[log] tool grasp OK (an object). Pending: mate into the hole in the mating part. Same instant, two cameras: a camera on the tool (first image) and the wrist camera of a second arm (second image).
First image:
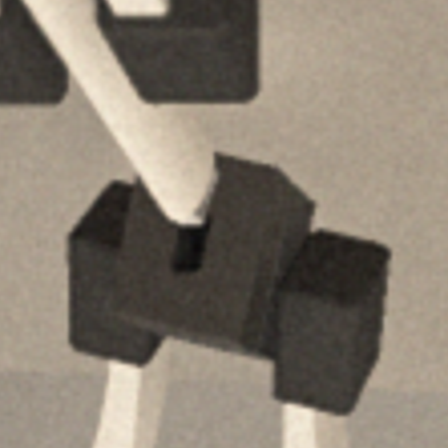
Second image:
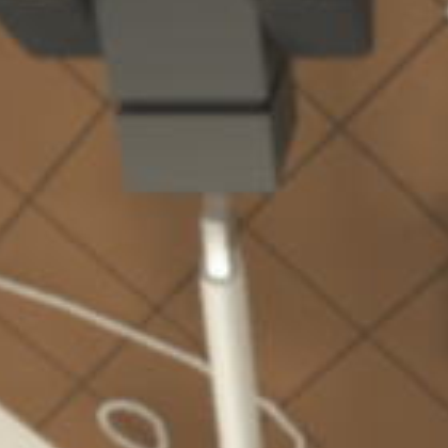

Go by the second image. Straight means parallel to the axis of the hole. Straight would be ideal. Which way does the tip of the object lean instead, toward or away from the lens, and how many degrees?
Toward the lens, 7°
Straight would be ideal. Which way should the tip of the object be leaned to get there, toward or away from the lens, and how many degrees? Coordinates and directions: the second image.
Away from the lens, 7°
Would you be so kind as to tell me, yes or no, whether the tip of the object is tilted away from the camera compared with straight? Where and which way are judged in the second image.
No
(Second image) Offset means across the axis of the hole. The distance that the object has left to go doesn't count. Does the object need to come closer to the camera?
Yes.
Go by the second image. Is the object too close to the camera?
No.
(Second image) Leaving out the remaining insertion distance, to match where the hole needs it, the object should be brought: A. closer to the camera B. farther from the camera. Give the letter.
A
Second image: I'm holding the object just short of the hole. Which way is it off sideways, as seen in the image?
Left.
